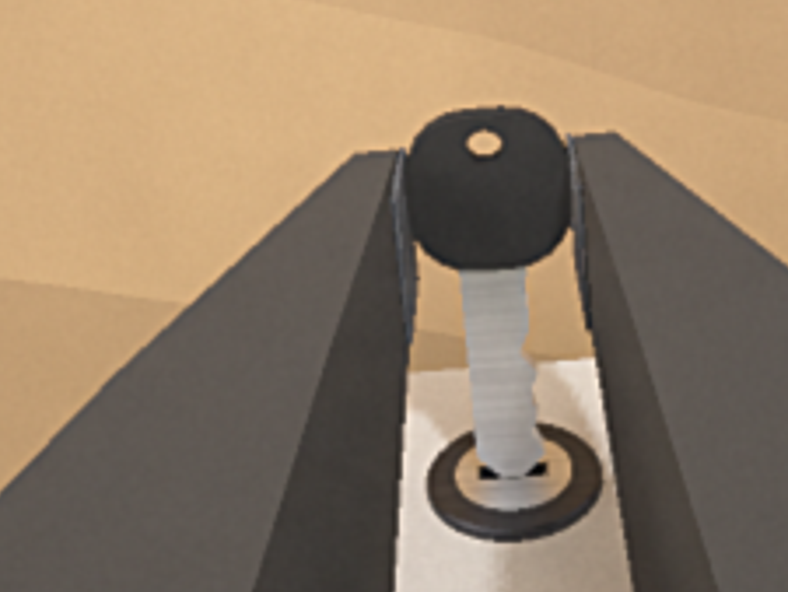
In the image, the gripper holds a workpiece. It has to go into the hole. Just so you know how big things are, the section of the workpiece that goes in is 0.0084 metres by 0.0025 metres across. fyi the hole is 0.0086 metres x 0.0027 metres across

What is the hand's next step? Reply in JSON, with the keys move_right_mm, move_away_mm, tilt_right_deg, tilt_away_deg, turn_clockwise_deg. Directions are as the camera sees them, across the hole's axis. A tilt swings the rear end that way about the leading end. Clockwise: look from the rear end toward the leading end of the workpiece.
{"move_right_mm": 0.0, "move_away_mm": 0.1, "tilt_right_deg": 0, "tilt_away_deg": 0, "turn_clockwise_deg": 0}
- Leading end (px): (513, 470)
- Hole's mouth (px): (513, 471)
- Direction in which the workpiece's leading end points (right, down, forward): [0.08, 0.96, 0.28]
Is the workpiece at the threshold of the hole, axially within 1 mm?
Yes
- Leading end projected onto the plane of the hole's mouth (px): (513, 471)
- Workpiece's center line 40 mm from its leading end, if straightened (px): (486, 169)
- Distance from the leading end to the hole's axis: 0 mm
